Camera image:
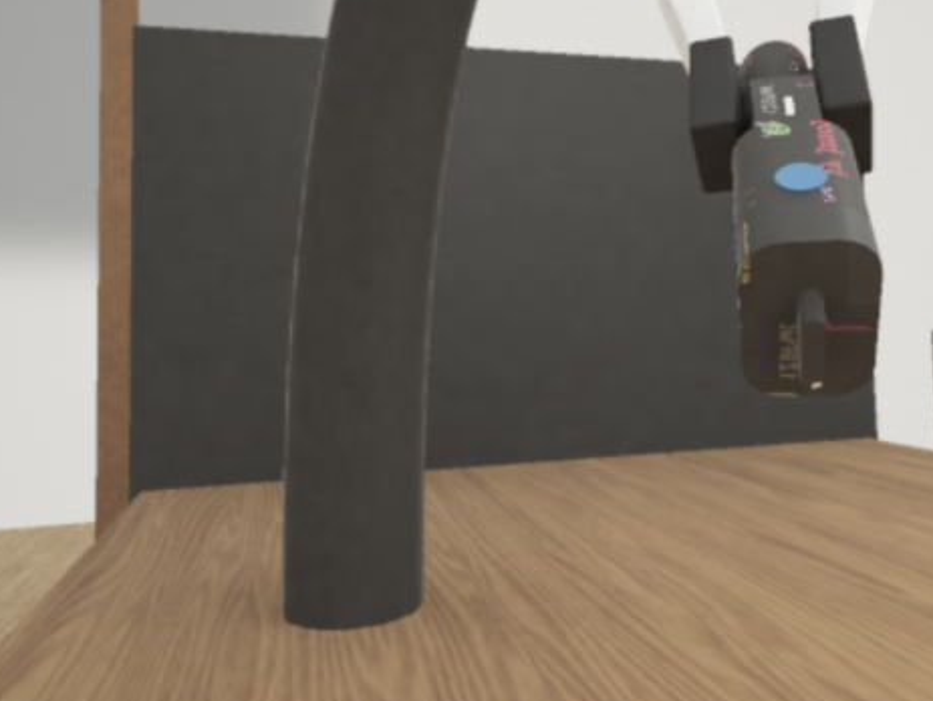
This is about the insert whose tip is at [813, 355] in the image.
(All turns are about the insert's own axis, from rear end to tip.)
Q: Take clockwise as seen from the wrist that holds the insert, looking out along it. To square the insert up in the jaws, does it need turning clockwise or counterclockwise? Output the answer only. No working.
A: Clockwise

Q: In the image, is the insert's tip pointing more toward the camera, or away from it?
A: Toward

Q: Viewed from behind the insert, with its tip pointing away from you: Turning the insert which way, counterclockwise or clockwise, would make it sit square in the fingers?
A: Clockwise

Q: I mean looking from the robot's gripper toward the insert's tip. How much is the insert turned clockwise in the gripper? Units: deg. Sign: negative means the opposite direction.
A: -5

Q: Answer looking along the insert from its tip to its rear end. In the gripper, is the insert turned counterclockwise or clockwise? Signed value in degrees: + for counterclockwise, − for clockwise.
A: -5
